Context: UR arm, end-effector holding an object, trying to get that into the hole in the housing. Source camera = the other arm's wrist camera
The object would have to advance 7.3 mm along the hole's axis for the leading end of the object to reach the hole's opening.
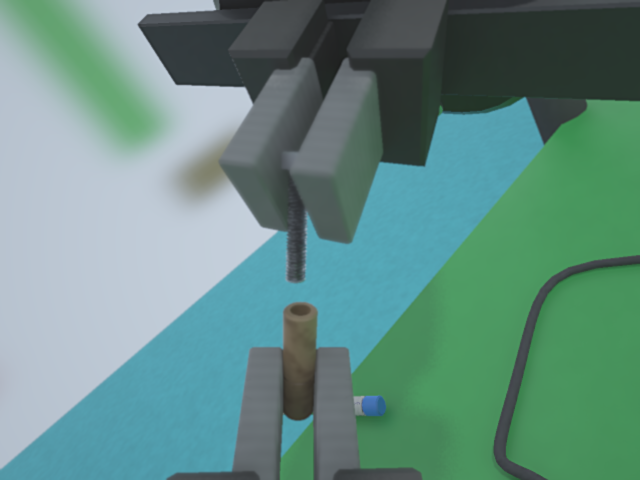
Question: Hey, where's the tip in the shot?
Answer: [295, 279]
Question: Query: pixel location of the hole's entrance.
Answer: [300, 309]
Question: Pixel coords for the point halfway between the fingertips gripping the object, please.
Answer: [289, 206]
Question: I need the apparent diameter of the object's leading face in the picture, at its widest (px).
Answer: 20 px
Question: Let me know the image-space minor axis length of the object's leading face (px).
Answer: 7 px
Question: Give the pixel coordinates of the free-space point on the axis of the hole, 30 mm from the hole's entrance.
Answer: [303, 163]
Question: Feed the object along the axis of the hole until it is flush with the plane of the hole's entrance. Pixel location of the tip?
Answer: [294, 311]
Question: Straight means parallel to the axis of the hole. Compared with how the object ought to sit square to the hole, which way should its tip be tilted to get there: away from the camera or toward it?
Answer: Away from the camera
